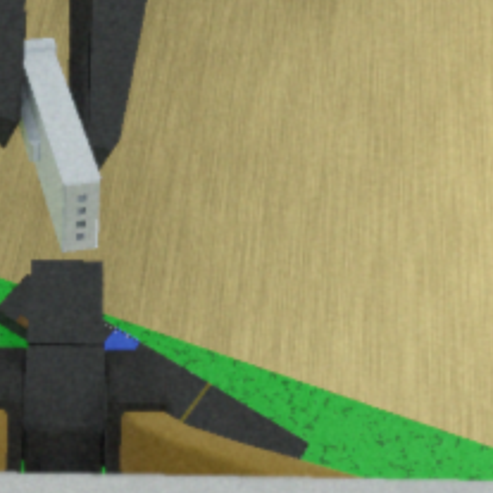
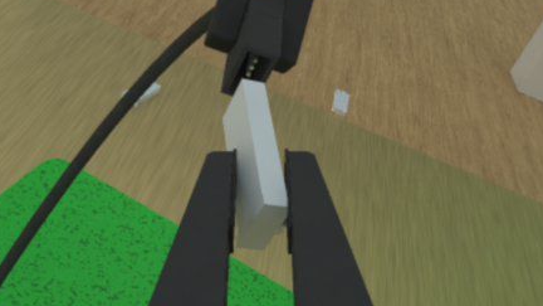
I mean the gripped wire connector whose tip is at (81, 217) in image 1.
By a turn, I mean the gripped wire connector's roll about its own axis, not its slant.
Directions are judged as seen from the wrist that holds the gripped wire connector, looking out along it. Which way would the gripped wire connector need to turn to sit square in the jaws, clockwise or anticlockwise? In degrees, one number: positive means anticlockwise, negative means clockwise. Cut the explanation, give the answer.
22
